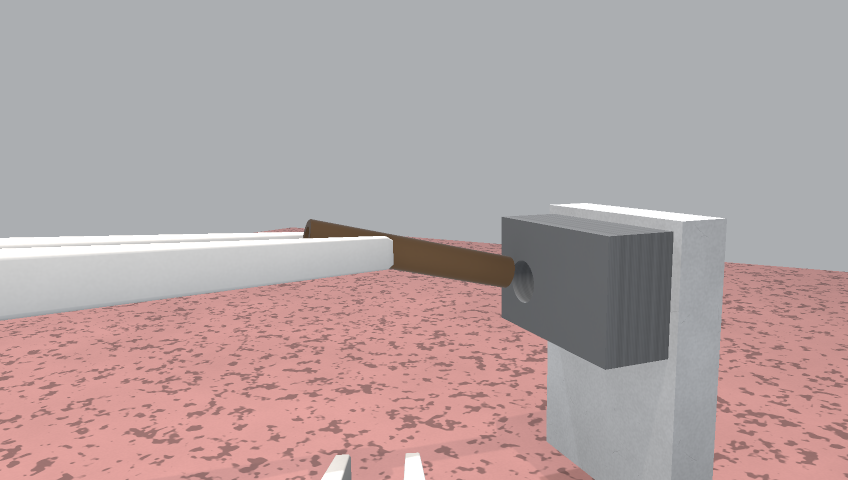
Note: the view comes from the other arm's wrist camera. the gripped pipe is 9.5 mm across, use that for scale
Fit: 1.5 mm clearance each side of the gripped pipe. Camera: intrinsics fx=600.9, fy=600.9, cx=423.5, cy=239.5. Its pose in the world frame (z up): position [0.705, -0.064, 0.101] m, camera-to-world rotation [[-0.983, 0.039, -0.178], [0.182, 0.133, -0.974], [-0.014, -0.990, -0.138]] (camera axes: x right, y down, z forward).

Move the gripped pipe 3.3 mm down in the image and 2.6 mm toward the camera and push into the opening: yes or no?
No. Tilt the gripped pipe's rear end 13° down in the image and 3° away from the camera, pivoting on its tip. Then make that move, and slide it straight in.

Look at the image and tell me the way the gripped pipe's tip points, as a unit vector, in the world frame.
[-0.96, -0.18, -0.24]

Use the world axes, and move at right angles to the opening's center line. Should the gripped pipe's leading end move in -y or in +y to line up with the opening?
+y

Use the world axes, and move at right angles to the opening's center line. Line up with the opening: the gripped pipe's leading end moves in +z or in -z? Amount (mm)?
-z, 2.6 mm

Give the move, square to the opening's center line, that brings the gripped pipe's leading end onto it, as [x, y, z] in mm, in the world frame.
[-0.6, 3.3, -2.6]
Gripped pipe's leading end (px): [506, 272]
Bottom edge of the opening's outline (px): [524, 302]
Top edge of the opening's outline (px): [520, 260]
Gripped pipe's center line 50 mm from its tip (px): [345, 243]
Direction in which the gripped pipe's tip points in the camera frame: [0.91, 0.17, 0.37]
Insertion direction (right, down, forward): [0.93, -0.06, 0.36]
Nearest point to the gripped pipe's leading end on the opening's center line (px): [511, 282]
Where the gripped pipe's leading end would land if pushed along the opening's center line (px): [517, 271]
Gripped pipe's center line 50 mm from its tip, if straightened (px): [341, 287]
